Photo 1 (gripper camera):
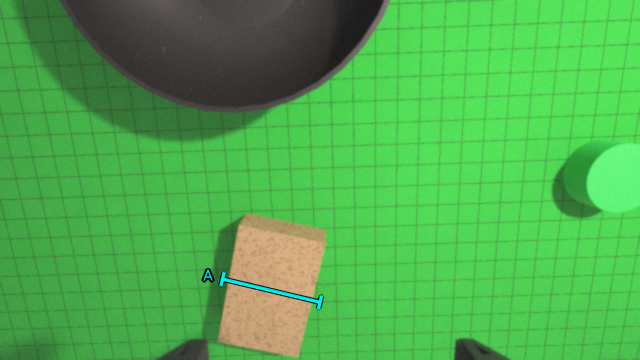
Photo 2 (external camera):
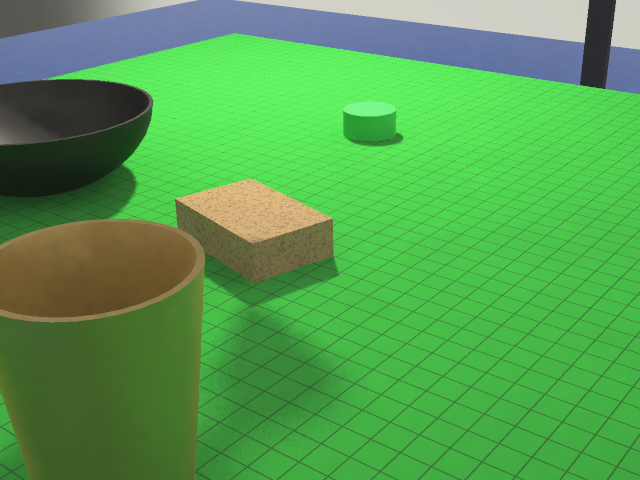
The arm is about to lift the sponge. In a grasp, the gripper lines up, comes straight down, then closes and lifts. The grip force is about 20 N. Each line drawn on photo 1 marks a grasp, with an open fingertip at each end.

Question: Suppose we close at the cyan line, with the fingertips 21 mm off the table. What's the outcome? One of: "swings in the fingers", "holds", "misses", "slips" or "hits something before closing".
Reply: holds
